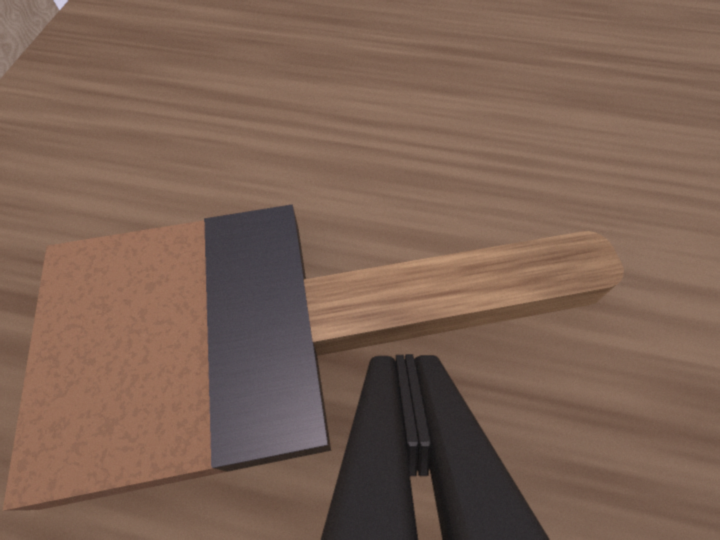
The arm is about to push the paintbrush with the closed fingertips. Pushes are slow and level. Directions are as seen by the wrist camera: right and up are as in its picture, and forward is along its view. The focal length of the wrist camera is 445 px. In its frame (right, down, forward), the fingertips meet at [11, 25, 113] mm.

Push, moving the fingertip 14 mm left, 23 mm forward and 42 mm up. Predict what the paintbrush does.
It slides, and turns counterclockwise by about 35° (seen from above).

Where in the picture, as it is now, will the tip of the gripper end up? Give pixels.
[350, 211]
